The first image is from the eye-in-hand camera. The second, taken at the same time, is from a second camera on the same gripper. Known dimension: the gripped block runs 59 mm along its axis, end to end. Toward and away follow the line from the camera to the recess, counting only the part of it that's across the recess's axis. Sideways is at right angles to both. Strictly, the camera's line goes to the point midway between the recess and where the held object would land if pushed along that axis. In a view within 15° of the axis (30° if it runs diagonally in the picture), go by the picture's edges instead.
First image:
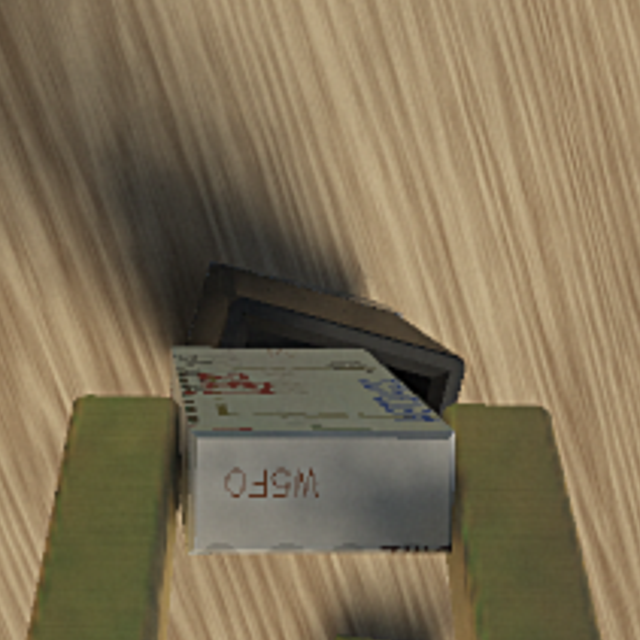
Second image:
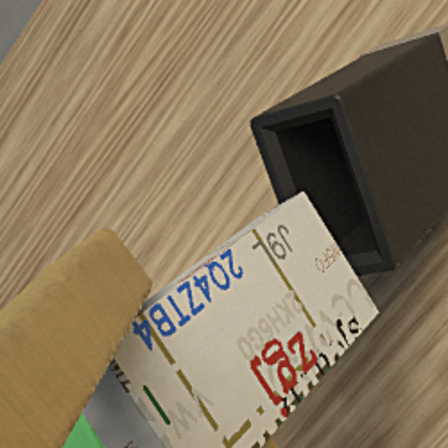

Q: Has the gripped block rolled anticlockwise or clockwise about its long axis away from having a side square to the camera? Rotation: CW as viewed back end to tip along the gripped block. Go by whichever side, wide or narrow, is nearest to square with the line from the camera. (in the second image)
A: Clockwise
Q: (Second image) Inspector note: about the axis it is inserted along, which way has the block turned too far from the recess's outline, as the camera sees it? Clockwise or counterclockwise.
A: counterclockwise
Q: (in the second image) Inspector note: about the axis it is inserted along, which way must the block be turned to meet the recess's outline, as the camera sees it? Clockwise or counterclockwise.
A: clockwise
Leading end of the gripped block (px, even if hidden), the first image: (267, 392)
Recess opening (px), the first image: (331, 398)
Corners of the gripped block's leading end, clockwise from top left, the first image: (175, 352), (358, 353), (357, 432), (174, 431)
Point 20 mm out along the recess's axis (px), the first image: (352, 425)
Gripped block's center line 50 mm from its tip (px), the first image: (311, 472)
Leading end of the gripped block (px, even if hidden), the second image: (319, 262)
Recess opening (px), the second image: (321, 194)
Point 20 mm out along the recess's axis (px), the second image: (271, 234)
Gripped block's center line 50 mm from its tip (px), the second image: (167, 402)
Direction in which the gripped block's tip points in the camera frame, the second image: [0.45, -0.42, 0.79]
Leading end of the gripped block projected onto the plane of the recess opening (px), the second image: (340, 244)
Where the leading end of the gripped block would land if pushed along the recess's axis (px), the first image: (261, 381)
